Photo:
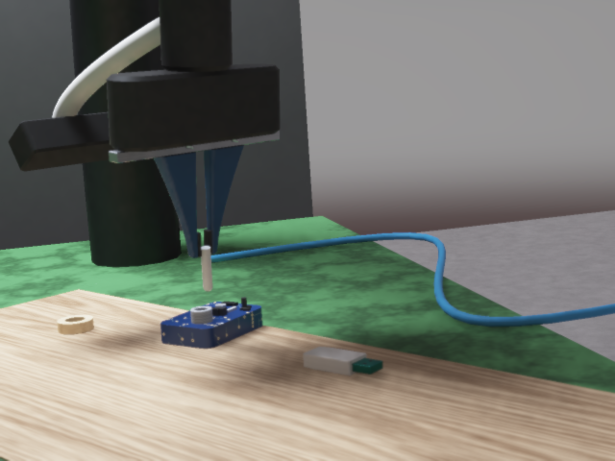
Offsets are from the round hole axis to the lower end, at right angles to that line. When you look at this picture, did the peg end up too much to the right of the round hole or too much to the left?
right
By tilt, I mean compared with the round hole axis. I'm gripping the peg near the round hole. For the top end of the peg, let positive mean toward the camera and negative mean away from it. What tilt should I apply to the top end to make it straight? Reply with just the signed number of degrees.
-10
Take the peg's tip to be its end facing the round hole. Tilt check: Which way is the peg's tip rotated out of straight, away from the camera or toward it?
The tip is rotated 10° away from the camera.
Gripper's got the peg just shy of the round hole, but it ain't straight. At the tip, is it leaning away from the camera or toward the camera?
Away
